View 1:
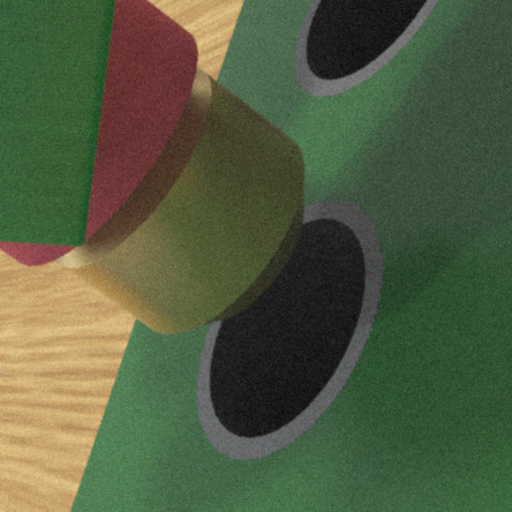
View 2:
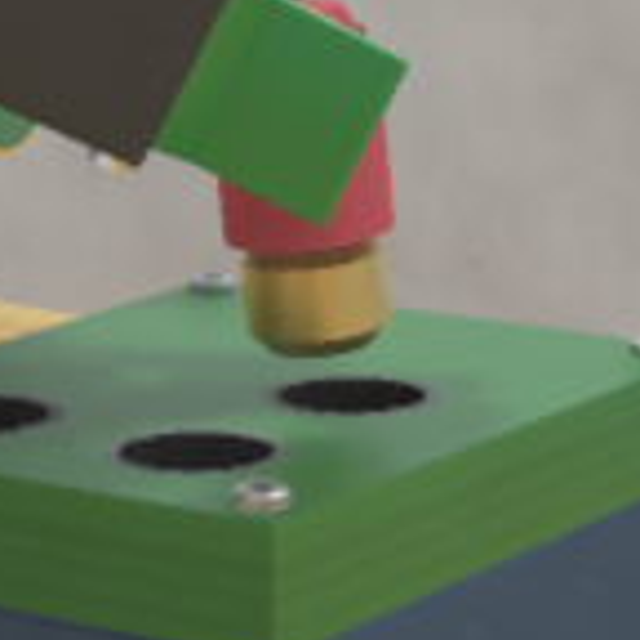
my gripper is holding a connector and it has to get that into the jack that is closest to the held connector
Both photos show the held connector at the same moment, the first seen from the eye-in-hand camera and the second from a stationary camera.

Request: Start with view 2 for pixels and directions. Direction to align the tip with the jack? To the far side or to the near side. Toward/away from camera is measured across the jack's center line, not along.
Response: far side
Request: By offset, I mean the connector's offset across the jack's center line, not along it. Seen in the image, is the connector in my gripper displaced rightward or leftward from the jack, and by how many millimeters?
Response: Leftward, 3.6 mm
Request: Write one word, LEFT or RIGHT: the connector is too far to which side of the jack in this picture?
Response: LEFT
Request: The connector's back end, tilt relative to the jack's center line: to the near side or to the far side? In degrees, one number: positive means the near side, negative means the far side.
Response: 2
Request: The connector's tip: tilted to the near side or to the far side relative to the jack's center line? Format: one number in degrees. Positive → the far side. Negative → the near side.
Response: 2
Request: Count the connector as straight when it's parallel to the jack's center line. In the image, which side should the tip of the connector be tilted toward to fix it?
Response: Left
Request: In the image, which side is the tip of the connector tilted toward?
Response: Right
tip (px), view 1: x=243, y=249
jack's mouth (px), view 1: x=282, y=324
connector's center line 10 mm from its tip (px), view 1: x=141, y=174
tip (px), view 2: x=321, y=344
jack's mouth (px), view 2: x=352, y=395
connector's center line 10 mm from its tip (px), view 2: x=313, y=264
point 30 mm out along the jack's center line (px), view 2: x=351, y=150
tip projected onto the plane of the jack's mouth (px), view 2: x=322, y=397
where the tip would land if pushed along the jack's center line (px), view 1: x=312, y=289
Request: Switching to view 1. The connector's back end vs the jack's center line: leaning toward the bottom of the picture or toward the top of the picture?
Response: up
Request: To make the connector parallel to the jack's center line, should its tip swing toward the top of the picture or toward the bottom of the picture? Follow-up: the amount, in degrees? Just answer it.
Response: up, 6°
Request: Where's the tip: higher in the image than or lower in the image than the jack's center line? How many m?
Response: higher, 0.0034 m
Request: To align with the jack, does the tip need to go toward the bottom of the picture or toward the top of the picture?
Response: down
